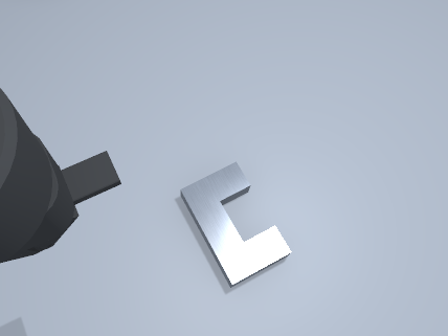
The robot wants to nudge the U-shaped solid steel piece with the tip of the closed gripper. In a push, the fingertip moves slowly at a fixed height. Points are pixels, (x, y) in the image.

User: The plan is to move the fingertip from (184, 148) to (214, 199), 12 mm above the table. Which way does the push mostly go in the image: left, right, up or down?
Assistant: down

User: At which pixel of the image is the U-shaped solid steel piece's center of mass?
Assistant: (229, 224)

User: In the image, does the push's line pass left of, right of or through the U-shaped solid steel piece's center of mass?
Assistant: Through it

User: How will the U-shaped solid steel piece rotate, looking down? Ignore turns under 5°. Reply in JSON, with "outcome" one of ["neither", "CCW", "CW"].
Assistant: {"outcome": "neither"}
